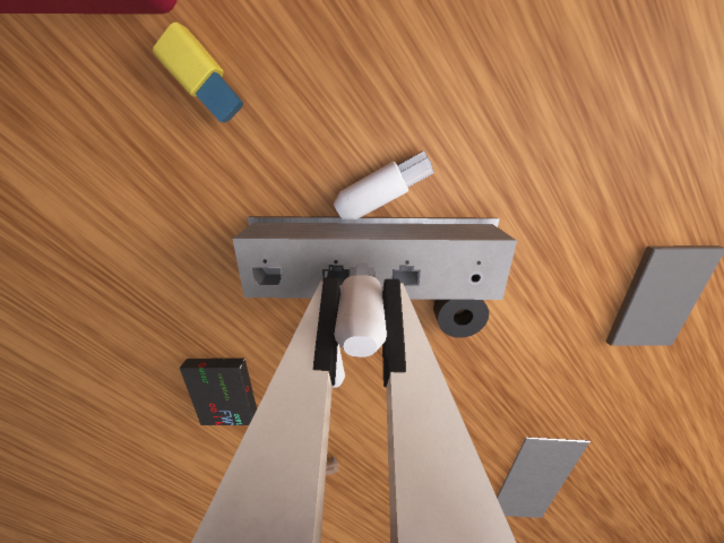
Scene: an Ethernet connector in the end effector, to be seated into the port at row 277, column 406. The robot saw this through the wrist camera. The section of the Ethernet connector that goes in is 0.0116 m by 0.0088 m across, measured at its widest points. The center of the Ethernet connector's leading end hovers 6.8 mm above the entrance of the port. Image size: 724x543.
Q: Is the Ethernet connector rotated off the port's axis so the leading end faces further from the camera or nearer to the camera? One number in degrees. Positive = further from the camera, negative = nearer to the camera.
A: 0
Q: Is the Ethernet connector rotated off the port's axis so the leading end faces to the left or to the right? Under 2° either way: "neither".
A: neither
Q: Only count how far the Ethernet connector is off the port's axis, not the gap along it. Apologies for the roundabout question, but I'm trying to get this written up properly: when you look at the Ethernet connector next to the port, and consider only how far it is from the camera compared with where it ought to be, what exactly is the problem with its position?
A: It's too close to the camera
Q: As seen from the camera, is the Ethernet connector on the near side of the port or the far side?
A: near
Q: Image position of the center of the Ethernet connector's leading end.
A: (361, 273)
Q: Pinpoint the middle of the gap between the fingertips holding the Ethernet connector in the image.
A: (361, 289)
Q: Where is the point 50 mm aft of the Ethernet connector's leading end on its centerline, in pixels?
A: (360, 341)
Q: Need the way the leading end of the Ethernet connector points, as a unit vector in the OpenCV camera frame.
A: [0.01, -0.43, 0.90]
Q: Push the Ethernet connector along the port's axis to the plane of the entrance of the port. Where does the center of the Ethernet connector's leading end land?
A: (362, 267)
